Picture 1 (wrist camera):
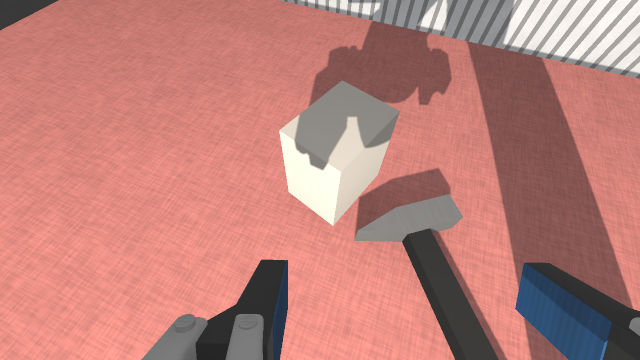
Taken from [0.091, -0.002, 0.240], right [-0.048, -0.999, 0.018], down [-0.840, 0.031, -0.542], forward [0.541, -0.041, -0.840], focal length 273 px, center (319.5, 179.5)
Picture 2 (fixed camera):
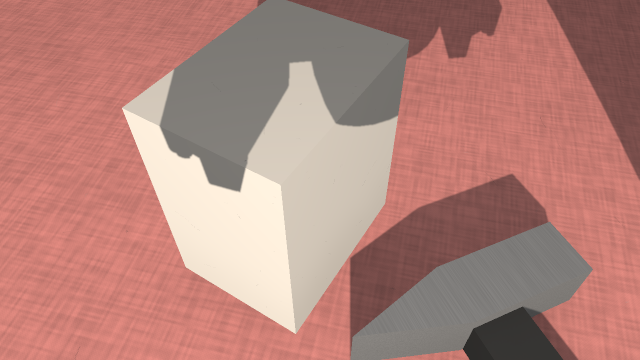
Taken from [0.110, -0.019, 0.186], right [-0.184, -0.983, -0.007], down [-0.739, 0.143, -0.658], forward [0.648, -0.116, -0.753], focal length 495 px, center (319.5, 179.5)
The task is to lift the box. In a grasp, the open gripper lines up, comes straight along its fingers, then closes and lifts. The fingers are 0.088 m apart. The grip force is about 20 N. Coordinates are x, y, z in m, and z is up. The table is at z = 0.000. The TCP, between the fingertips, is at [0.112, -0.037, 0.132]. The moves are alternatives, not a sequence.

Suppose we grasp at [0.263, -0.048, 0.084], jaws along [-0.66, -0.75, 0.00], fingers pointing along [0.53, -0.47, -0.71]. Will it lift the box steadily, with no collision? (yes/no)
yes

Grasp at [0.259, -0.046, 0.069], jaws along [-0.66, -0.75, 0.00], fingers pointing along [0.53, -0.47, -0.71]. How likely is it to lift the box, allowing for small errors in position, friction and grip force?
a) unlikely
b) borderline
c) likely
c

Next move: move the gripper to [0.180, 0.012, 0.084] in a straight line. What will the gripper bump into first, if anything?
Nothing

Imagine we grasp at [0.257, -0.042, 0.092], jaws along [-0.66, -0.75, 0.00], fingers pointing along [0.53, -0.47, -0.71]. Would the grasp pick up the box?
Yes.
